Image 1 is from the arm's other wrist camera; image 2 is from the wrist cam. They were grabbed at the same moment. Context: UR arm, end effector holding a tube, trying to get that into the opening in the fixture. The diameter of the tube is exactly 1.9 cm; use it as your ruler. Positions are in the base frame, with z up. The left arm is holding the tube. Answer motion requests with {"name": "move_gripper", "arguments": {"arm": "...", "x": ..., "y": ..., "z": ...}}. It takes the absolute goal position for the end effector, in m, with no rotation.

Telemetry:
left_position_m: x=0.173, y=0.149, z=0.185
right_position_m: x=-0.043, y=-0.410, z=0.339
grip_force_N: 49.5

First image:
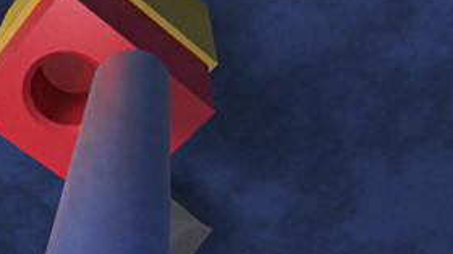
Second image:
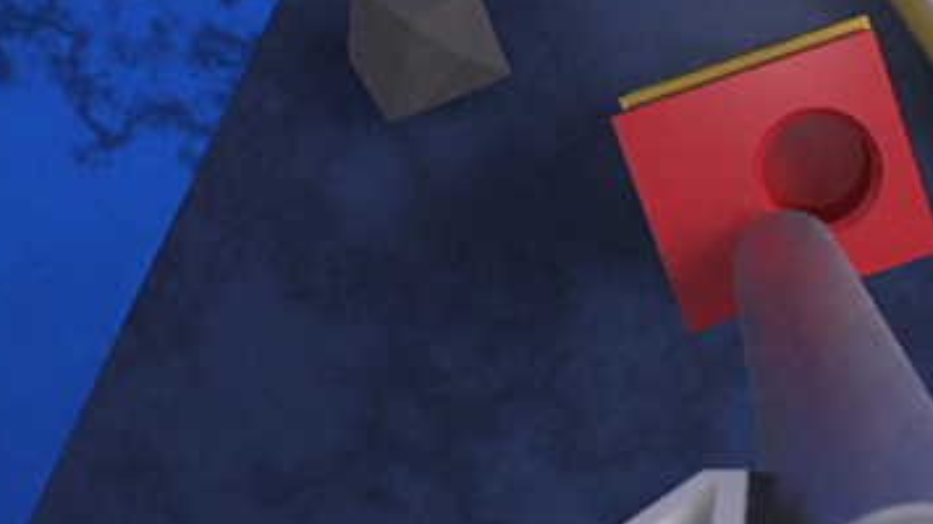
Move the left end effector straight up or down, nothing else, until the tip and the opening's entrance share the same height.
{"name": "move_gripper", "arguments": {"arm": "left", "x": 0.173, "y": 0.149, "z": 0.182}}
